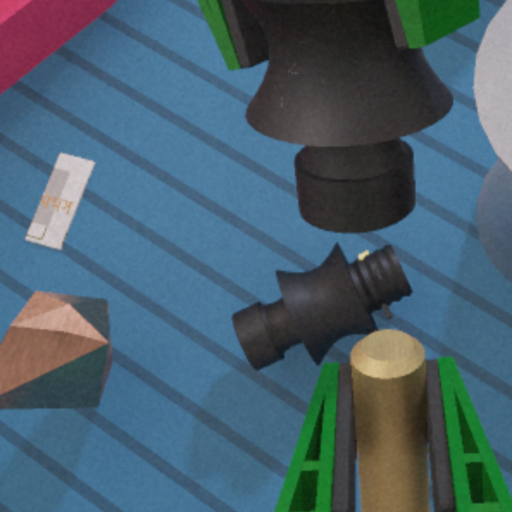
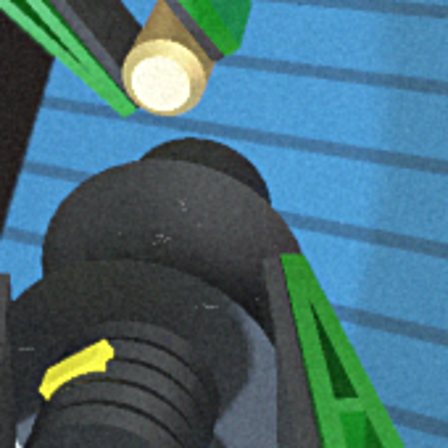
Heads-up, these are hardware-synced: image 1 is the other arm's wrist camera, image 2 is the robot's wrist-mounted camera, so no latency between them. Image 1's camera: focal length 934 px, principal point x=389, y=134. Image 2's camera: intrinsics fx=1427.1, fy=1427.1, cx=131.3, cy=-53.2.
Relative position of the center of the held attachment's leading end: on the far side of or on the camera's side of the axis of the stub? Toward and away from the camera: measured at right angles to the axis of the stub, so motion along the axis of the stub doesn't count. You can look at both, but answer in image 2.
far side
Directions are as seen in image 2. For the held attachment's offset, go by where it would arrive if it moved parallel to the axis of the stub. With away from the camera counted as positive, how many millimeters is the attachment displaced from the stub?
3 mm
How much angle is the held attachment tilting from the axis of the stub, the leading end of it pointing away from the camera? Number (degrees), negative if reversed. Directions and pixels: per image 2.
1
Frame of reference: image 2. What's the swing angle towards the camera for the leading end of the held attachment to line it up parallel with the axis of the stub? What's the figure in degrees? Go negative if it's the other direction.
1
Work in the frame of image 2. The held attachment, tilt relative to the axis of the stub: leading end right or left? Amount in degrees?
left, 1°
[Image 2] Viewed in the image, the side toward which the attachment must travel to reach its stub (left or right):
Left
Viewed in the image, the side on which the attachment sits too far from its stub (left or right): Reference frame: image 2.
Right
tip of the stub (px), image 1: x=387, y=345
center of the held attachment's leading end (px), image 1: x=357, y=205
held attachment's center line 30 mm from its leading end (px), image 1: x=344, y=45
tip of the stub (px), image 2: x=160, y=84
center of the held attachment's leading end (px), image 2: x=198, y=201
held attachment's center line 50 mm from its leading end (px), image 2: x=122, y=436
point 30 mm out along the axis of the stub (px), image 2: x=115, y=181
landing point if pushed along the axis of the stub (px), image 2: x=224, y=127
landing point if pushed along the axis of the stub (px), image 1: x=363, y=309
